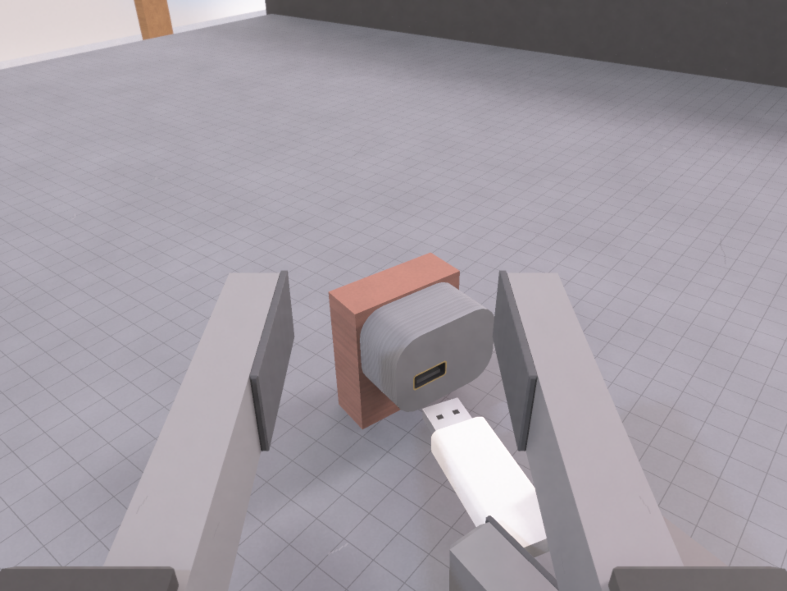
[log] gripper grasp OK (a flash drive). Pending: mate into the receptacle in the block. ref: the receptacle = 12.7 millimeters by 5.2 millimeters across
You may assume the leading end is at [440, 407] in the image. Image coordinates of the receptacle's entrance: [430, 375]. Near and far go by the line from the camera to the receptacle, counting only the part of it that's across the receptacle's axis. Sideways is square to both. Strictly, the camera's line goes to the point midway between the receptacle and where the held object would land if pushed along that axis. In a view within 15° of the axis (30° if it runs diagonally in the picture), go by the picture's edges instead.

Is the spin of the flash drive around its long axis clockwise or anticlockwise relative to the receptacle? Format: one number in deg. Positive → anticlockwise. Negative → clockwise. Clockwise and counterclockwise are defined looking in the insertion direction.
2
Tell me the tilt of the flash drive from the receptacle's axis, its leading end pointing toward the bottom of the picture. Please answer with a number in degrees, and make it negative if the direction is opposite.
-11
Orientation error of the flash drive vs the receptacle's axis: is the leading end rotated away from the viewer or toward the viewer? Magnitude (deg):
away, 9°
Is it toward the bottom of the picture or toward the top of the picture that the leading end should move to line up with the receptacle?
up
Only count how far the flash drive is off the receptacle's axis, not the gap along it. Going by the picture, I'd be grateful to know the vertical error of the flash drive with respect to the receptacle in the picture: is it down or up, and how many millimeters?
Down, 6 mm
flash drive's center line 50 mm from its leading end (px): [525, 537]
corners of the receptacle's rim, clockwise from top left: [414, 376], [445, 361], [445, 373], [414, 389]
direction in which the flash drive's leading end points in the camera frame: [-0.36, -0.50, 0.78]
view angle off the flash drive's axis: 49°
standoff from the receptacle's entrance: 0.011 m
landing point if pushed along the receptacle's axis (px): [417, 387]
